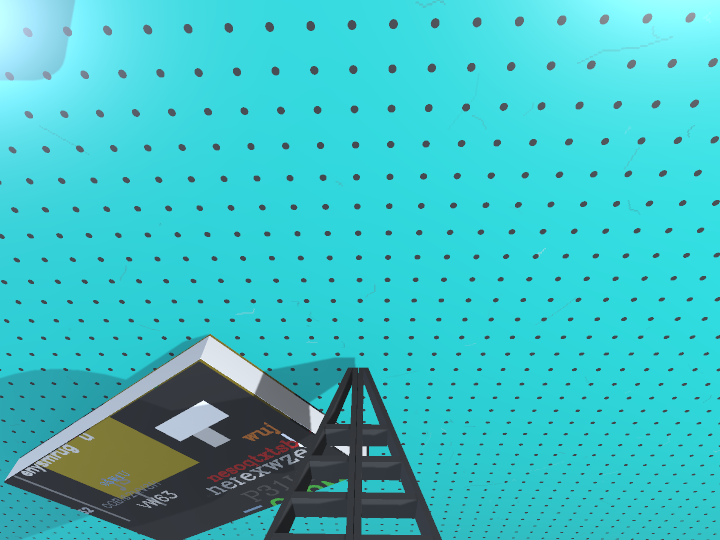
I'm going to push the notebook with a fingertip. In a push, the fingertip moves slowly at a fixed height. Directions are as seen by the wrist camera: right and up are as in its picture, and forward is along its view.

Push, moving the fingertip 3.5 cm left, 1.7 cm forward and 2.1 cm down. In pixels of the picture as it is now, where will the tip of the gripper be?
[268, 417]

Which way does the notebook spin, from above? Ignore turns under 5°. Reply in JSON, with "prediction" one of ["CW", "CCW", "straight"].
{"prediction": "straight"}
